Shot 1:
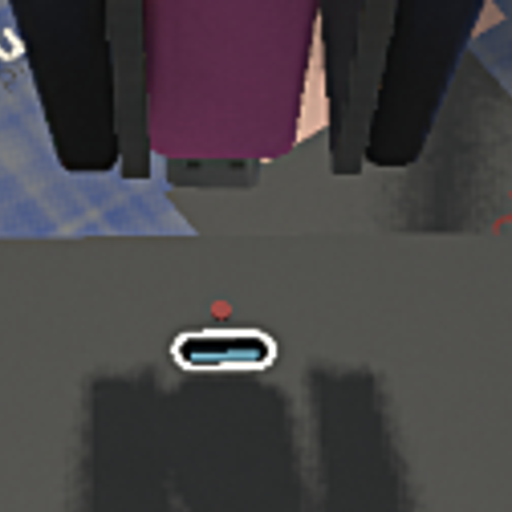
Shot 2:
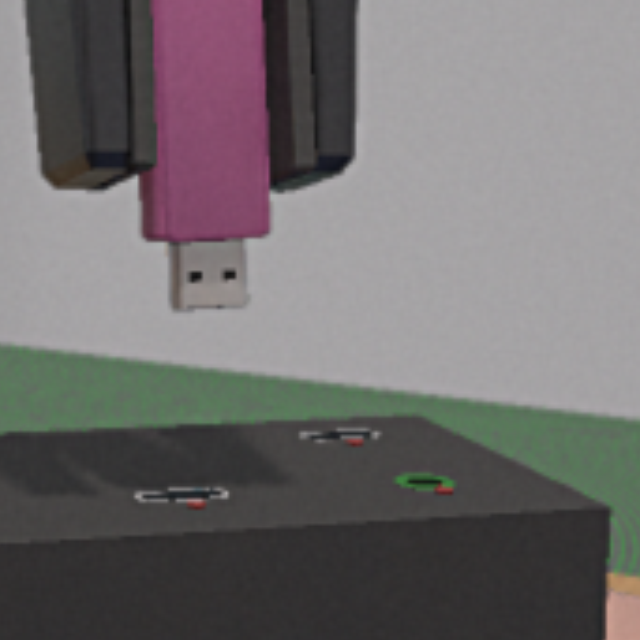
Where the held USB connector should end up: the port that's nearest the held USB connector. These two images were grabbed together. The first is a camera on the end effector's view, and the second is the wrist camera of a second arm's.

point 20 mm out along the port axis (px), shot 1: [229, 204]
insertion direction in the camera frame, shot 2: [-0.03, 1.00, 0.07]
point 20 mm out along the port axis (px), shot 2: [187, 303]
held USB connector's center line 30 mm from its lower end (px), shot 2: [197, 13]
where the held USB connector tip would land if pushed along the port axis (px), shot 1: [209, 325]
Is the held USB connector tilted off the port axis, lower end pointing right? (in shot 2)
yes
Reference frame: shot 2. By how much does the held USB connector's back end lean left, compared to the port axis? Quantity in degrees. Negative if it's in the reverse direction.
4
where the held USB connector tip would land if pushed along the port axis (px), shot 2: [203, 501]
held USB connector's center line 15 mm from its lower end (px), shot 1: [223, 50]
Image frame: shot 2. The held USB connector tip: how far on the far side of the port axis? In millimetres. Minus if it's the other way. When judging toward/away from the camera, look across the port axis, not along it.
-2.2
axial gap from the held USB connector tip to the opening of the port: 20.0 mm
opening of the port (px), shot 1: [224, 350]
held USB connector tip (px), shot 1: [212, 176]
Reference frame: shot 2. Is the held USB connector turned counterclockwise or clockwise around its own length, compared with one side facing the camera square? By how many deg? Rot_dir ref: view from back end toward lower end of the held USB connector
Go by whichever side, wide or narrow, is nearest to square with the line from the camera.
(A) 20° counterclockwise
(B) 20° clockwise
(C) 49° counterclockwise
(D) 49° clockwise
A
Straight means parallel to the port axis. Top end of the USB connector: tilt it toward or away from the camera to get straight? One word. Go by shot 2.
toward
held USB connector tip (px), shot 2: [209, 307]
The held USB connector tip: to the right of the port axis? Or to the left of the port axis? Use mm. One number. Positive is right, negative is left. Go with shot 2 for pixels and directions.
2.2
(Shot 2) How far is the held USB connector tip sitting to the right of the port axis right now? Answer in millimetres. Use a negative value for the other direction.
2.2
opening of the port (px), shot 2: [182, 495]
